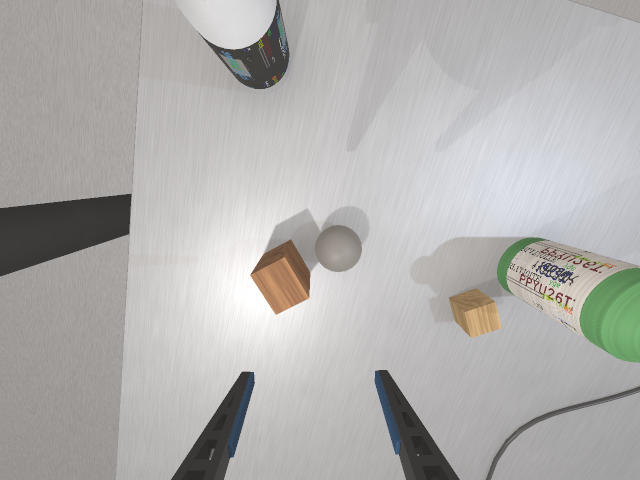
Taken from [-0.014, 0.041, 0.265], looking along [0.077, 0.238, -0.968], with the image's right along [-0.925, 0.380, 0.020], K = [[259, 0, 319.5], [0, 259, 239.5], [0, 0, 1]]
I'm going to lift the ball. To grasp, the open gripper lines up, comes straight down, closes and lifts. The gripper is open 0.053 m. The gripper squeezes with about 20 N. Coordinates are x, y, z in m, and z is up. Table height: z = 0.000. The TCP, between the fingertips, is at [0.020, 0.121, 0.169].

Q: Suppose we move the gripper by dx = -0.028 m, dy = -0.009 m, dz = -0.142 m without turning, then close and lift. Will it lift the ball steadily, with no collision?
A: Yes.

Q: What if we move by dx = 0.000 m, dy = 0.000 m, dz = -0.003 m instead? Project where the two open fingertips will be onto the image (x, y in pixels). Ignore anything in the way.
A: [256, 371] and [373, 370]

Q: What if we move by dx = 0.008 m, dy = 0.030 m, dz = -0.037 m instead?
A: [277, 372] and [364, 371]

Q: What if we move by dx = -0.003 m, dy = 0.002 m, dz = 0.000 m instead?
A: [262, 378] and [381, 376]

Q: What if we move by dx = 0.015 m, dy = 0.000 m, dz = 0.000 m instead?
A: [224, 388] and [343, 386]
